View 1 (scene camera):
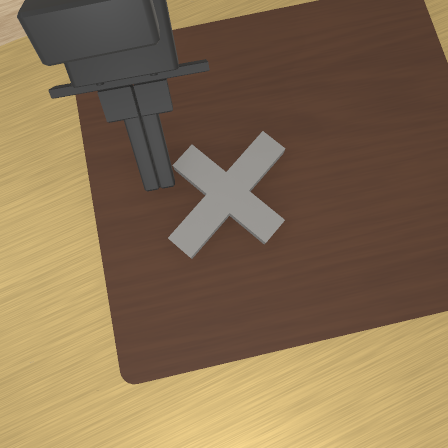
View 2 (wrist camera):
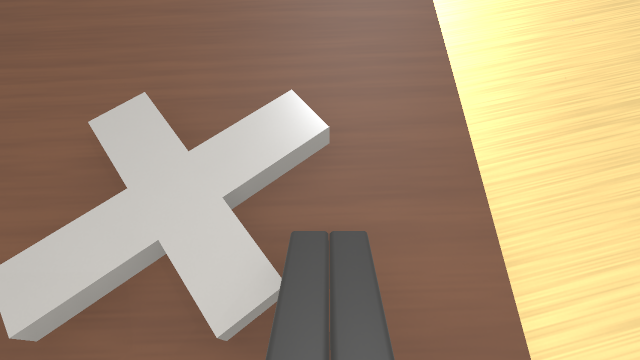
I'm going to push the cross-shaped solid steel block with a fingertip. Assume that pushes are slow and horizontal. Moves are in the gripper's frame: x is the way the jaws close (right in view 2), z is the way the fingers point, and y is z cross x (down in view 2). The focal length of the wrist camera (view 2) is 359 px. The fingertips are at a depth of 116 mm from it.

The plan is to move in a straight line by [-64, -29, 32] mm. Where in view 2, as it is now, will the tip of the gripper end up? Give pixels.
[160, 135]

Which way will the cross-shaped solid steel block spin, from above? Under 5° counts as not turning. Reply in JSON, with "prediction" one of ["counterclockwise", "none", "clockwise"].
{"prediction": "counterclockwise"}

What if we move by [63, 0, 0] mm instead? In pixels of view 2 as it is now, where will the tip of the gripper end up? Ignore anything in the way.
[526, 242]

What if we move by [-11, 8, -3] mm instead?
[296, 270]
